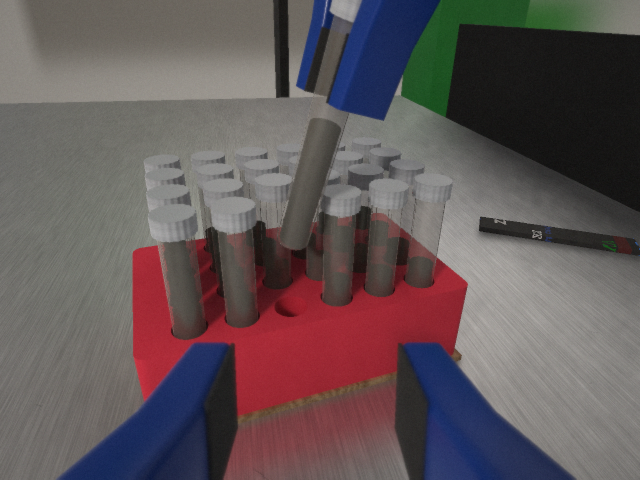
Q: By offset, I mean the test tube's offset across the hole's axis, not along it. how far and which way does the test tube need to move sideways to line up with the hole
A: 0.9 mm left
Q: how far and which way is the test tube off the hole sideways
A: 0.9 mm right
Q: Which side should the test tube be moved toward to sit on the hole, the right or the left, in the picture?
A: left
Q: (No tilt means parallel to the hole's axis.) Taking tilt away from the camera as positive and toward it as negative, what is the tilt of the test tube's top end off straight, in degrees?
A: -9.7°
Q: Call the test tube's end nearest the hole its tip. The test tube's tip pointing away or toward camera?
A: away
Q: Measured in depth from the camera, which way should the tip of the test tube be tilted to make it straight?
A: Toward the camera
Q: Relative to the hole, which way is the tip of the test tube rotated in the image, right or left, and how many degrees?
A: Left, 13.5 degrees
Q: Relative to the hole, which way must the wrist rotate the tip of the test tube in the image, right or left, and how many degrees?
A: Right, 13.5 degrees
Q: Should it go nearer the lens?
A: Yes
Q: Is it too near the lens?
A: No
